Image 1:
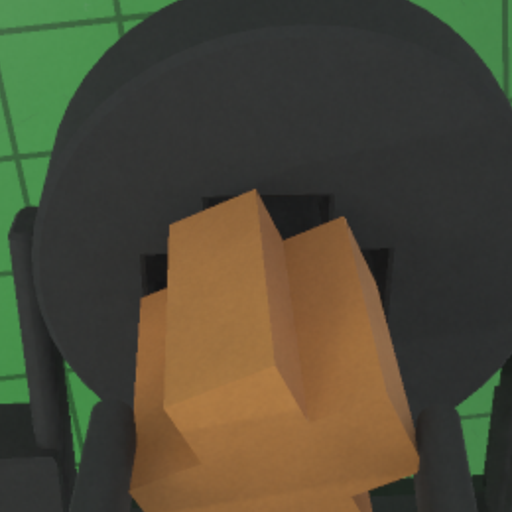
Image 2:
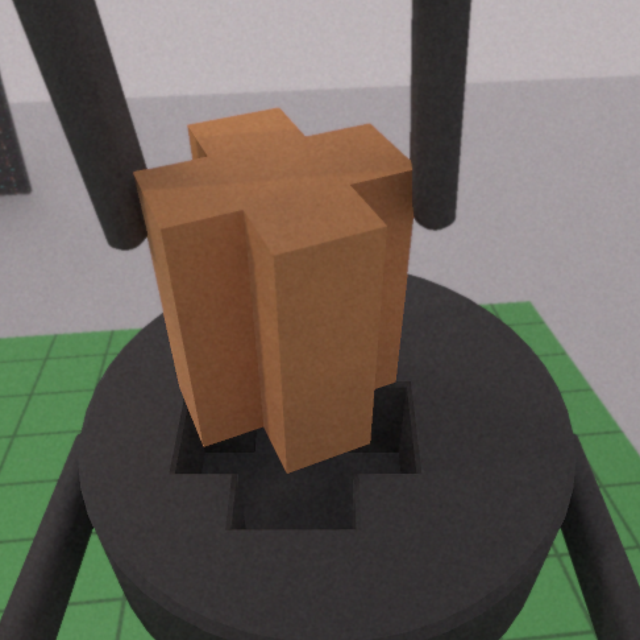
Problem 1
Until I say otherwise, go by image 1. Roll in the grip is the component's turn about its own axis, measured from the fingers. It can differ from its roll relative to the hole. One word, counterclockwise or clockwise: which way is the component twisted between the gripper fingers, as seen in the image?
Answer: counterclockwise
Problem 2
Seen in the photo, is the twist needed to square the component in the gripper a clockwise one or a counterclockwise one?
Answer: It's a clockwise twist.
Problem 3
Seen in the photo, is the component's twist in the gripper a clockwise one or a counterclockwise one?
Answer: It's a counterclockwise twist.
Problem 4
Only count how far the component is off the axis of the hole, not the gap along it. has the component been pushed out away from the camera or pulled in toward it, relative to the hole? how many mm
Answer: pulled in toward the camera, 6 mm
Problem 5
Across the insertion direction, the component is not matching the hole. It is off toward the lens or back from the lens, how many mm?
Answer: Toward the lens, 6 mm.
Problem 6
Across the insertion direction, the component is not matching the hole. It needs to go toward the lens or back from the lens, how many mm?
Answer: Back from the lens, 6 mm.
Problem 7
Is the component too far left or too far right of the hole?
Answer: left
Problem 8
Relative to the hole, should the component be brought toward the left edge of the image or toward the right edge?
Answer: It should be brought toward the right edge.
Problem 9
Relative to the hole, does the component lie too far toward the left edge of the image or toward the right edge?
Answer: It lies too far toward the left edge.
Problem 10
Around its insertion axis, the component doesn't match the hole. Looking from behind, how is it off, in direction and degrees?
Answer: Counter-clockwise by 24°
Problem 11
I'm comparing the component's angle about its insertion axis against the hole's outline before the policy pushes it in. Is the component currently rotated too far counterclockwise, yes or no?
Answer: Yes.
